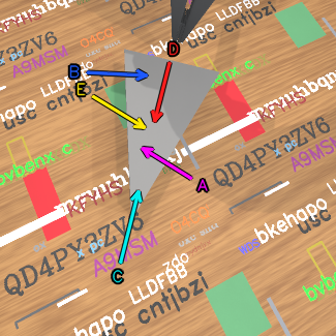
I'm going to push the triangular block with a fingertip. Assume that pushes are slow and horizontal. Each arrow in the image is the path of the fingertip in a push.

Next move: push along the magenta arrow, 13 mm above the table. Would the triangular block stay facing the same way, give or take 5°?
No
